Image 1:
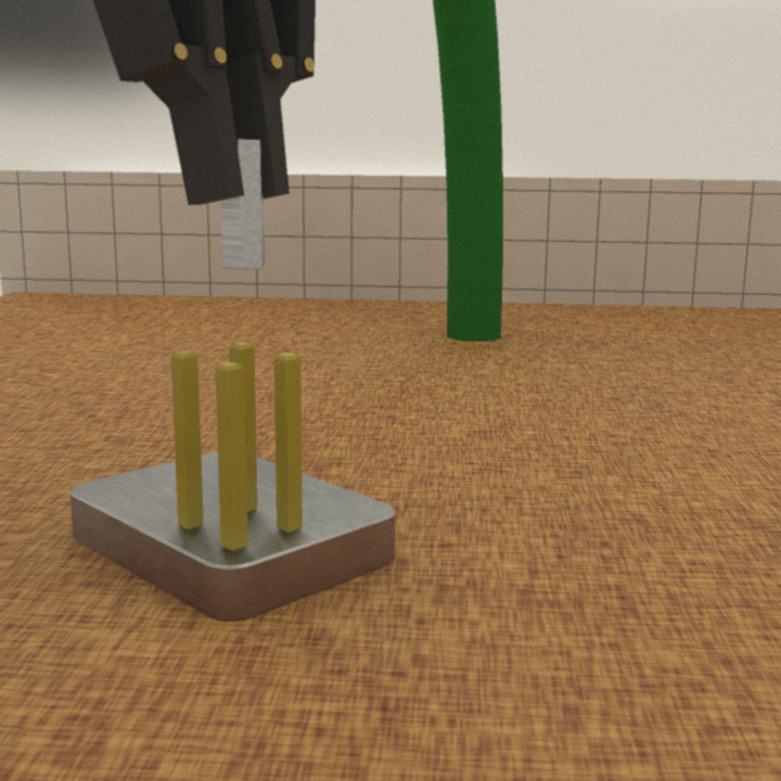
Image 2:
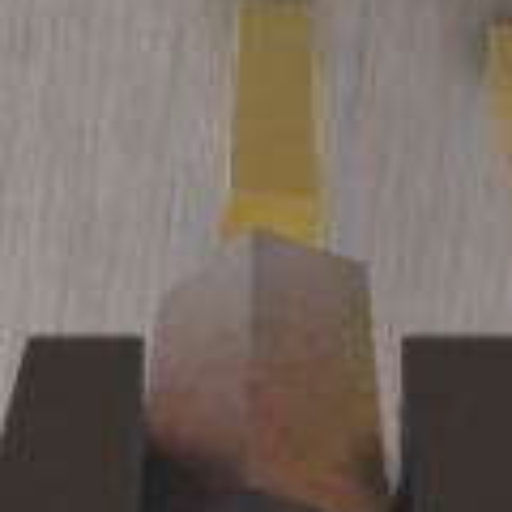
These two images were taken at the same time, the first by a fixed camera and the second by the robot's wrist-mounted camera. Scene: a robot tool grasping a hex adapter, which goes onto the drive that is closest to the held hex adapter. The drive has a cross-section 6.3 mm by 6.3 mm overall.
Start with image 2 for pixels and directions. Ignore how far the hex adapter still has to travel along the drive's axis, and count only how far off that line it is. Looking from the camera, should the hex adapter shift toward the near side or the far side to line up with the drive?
Far side

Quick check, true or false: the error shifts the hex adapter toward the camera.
True

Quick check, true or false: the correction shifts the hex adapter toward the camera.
False

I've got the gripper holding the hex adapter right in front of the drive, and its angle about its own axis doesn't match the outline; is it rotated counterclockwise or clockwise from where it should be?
It's rotated 16° counterclockwise from where it should be.

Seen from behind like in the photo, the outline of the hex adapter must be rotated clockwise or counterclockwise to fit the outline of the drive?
clockwise
